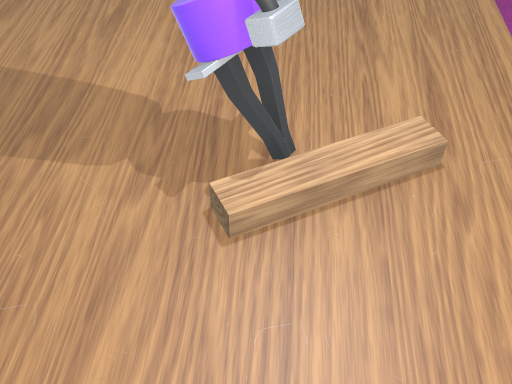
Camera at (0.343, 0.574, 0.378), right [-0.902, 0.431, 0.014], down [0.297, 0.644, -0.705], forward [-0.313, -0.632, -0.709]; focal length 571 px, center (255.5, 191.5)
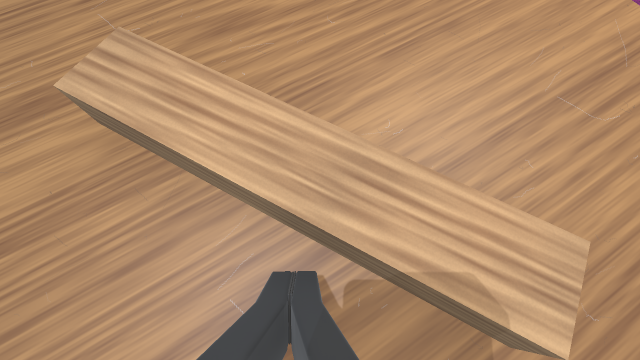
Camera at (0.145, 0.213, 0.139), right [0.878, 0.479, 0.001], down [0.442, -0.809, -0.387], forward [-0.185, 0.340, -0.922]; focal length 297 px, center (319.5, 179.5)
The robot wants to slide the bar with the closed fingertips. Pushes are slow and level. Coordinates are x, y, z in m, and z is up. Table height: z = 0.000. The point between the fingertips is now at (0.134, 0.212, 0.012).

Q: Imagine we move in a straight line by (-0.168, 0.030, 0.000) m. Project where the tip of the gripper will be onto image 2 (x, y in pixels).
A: (53, 81)

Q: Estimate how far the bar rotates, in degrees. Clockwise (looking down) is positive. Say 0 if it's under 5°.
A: 0
